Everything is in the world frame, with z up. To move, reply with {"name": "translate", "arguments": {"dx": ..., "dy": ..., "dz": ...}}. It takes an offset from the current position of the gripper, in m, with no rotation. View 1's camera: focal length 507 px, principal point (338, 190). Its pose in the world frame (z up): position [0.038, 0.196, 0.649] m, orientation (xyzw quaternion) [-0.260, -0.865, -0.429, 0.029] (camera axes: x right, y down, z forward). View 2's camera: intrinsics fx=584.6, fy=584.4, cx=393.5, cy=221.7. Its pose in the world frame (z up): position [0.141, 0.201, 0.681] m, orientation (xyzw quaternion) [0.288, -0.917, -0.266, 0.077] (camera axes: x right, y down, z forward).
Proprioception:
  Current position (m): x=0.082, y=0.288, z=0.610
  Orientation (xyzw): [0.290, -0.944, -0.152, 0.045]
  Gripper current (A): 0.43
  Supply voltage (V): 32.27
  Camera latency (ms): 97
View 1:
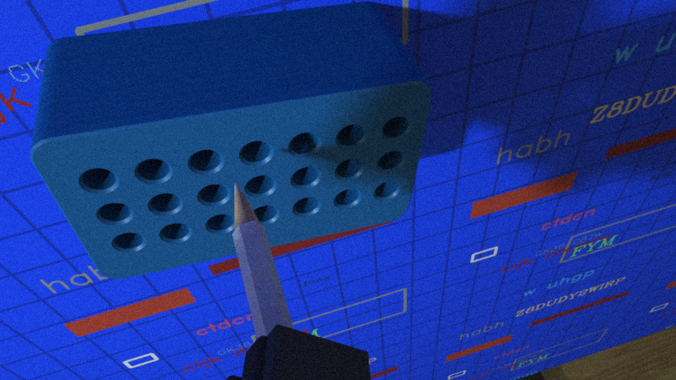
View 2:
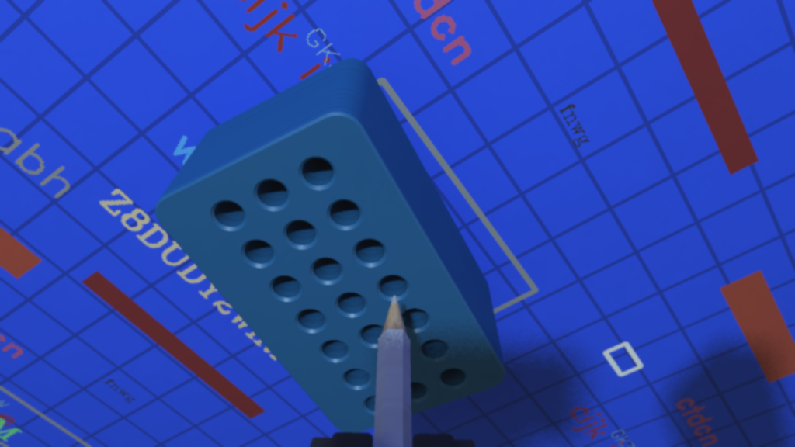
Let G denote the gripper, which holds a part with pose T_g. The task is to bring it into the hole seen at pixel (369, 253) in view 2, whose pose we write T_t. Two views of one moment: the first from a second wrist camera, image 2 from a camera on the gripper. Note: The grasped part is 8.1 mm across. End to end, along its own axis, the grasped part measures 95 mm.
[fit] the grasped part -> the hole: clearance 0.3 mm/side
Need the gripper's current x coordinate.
0.082 m

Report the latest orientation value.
[0.290, -0.944, -0.152, 0.045]

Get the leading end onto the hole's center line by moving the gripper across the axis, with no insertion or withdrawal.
{"name": "translate", "arguments": {"dx": 0.008, "dy": 0.001, "dz": 0.000}}
